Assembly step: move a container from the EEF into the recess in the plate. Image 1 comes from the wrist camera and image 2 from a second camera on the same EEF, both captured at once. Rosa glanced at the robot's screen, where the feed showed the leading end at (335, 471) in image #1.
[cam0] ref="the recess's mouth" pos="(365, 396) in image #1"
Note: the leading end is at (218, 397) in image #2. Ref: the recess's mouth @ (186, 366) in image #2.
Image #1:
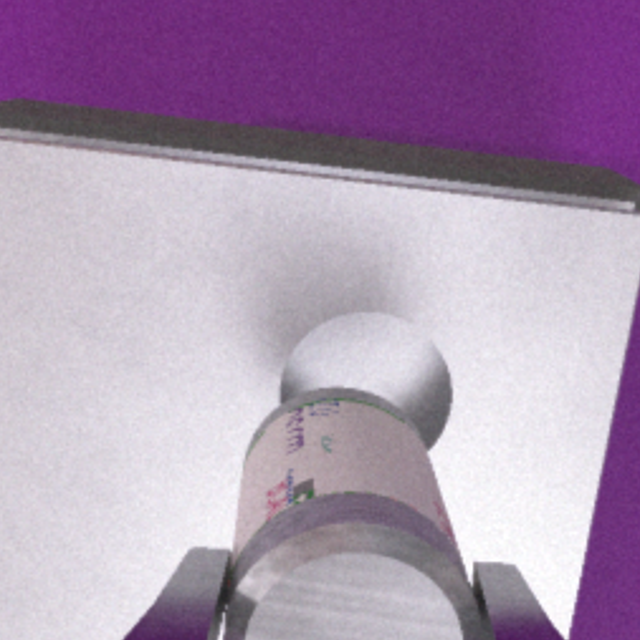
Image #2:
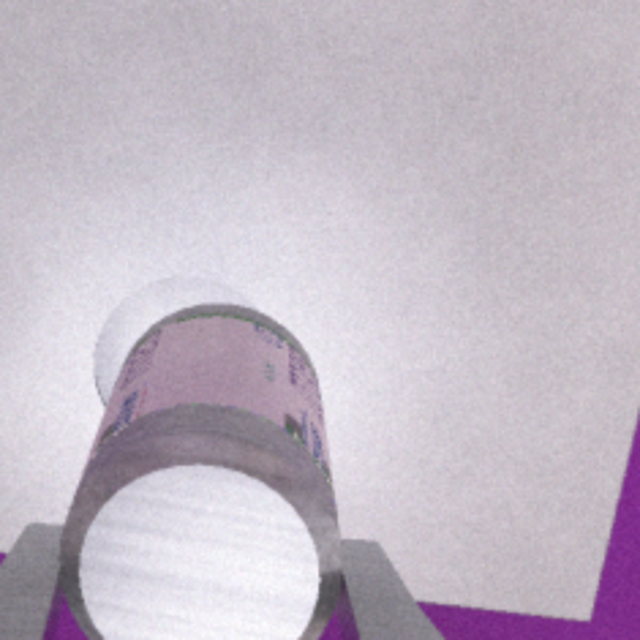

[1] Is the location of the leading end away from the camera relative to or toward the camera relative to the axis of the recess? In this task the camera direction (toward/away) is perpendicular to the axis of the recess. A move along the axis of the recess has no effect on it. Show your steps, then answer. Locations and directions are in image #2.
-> Image #2: leading end at (218, 397), recess at (186, 366)
Image #1: leading end at (335, 471), recess at (365, 396)
Let g be the gap along the axis, d the offset away from image #2's camera, and s the offset to the right in image #2
s ≈ 4.1 mm
In image #2 it looks 3.4 mm out along the axis: 0.28 g + 0.96 d - 0.04 s = 3.4
In image #1 it looks 9.5 mm out along the axis: 0.28 g - 0.96 d - 0.04 s = 9.5
Solving: g = 23.6 mm, d = -3.2 mm
=> toward

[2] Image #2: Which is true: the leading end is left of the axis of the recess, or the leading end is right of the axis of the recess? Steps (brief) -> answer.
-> Leading end at (218, 397), recess at (186, 366)
Gap along the axis ≈ 23.3 mm
Pushed straight in, it lands at (216, 344)
Its miss has a component of 30.2 px right
Scale that way ≈ 7.43 px/mm
Offset = 30.2 / 7.43 = 4.1 mm
=> right

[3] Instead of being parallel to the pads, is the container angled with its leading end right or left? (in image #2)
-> right

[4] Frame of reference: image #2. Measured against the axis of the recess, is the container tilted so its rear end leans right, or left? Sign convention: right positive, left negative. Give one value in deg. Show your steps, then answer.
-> Leading end at (218, 397)
30 mm back along its center line: (207, 494)
If it were straight, that would be at (222, 494)
The difference has a component of 14.5 px left
At about 10.51 px/mm, that's 14.5 / 10.51 = 1.4 mm
Its rear end leans asin(1.4 / 30) = 3° that way, so its leading end points right
=> -3

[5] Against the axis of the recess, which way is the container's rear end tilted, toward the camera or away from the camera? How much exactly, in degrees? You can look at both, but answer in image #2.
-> 0°
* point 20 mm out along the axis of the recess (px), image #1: (367, 440)
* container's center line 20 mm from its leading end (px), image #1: (341, 532)
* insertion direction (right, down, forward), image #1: [0.03, -0.31, 0.95]
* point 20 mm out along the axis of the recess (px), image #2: (184, 414)
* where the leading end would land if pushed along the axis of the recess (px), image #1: (337, 417)

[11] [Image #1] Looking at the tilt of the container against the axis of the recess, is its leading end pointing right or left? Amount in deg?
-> left, 3°
